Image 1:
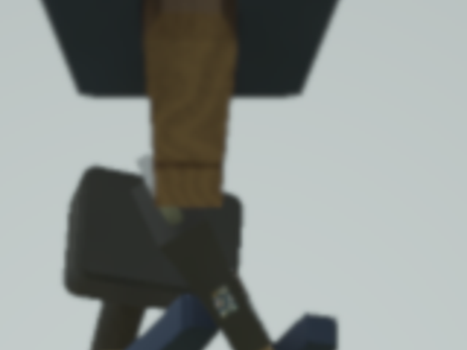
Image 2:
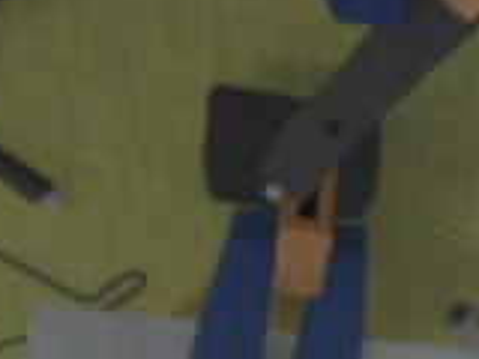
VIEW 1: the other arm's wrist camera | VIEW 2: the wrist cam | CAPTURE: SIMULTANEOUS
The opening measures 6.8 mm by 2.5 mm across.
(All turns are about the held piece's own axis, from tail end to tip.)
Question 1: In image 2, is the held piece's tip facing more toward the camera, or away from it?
away
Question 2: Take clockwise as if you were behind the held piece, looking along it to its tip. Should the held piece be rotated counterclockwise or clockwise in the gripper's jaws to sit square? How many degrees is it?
counterclockwise, 24°
